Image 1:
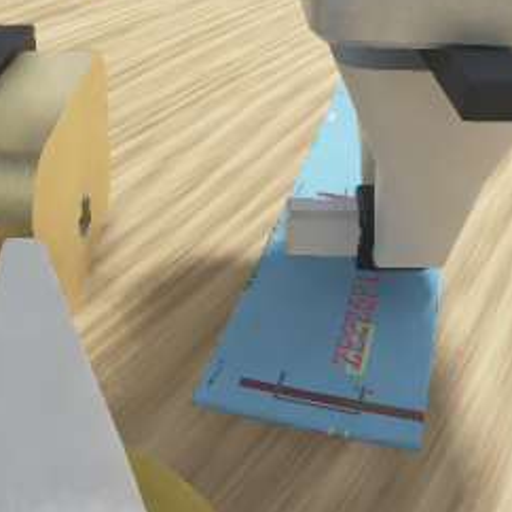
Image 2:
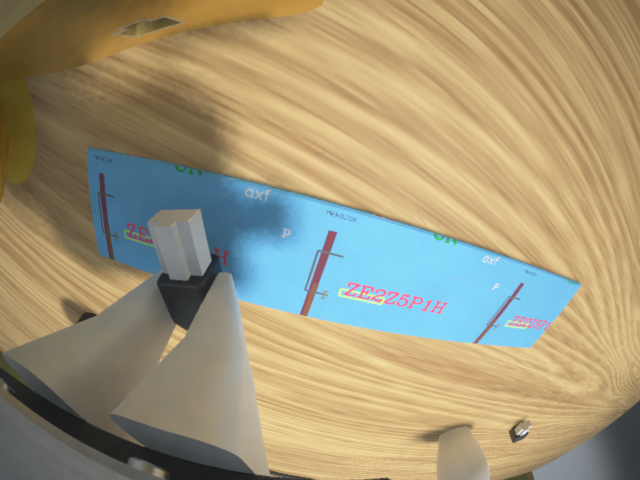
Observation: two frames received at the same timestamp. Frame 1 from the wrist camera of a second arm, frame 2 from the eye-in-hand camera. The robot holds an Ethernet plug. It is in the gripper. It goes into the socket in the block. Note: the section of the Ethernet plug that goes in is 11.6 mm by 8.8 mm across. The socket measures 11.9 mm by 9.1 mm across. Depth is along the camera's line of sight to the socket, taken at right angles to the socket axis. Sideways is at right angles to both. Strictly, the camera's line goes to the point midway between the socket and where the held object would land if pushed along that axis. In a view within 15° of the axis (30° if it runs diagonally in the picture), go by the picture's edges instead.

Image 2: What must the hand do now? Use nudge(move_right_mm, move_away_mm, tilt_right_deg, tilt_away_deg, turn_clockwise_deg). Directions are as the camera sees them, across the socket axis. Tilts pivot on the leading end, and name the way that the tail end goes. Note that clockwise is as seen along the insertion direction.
nudge(0.0, 0.0, 0, 0, 0)
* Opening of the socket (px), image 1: (84, 220)
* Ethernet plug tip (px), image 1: (285, 226)
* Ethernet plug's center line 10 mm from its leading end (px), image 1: (332, 227)
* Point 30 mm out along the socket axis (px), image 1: (225, 225)
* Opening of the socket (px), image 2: (149, 27)
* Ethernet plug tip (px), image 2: (173, 215)
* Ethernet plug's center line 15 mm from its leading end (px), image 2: (187, 267)
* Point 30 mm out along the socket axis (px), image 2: (162, 162)
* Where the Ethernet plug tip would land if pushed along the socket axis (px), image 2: (149, 27)
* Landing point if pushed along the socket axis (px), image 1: (84, 220)
